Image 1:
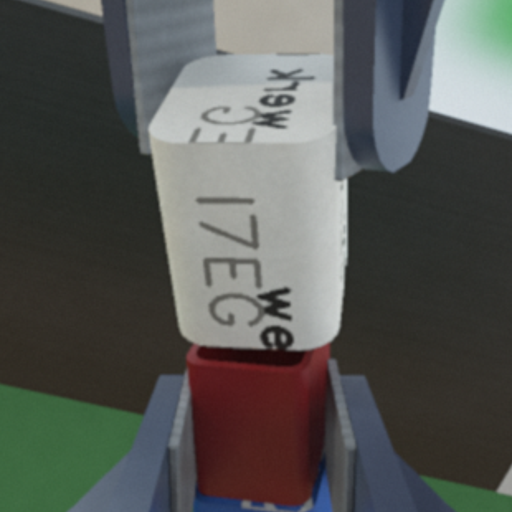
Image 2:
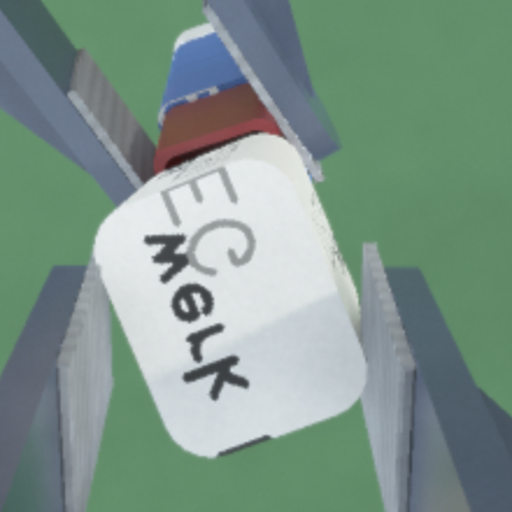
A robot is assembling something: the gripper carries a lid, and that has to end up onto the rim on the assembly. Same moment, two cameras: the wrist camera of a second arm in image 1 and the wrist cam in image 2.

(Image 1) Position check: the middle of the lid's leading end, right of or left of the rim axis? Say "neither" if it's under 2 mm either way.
neither
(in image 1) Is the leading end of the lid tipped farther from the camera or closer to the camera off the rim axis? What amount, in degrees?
11.1° farther
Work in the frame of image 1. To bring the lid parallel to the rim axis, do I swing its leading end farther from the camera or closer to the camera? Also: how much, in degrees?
11.1° closer
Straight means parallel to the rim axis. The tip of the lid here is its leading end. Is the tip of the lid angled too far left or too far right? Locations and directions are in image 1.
Too far right
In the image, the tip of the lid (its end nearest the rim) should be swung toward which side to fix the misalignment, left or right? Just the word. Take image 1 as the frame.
left
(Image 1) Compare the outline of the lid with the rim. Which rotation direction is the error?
Counterclockwise
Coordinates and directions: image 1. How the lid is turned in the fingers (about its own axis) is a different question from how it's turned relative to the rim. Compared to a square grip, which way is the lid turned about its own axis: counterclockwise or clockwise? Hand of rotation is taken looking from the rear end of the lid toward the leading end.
counterclockwise
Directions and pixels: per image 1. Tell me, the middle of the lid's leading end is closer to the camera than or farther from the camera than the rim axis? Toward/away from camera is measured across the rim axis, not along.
farther
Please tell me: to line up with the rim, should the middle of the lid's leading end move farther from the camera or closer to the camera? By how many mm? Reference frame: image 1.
4 mm closer
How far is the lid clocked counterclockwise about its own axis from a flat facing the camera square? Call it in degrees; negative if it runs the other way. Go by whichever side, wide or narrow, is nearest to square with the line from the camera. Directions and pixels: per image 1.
-10.2
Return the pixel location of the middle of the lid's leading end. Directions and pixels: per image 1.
(267, 288)
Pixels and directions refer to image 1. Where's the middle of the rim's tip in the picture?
(261, 329)
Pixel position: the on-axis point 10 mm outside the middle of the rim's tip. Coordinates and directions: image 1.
(259, 261)
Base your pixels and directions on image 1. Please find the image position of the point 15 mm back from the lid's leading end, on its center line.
(260, 193)
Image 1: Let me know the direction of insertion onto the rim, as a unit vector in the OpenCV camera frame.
[0.04, 0.91, 0.42]
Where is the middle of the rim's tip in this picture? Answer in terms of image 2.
(238, 213)
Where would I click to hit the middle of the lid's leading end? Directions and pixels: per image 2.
(248, 254)
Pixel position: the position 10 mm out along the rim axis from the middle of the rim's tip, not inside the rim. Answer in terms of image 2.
(238, 242)
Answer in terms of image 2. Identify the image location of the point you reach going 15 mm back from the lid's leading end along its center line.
(239, 281)
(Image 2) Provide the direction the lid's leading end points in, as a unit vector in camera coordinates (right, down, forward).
[0.12, -0.11, 0.99]
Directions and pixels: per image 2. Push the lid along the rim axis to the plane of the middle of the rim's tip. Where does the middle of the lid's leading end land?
(247, 241)
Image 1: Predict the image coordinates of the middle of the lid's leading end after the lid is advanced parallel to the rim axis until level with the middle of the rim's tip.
(268, 316)
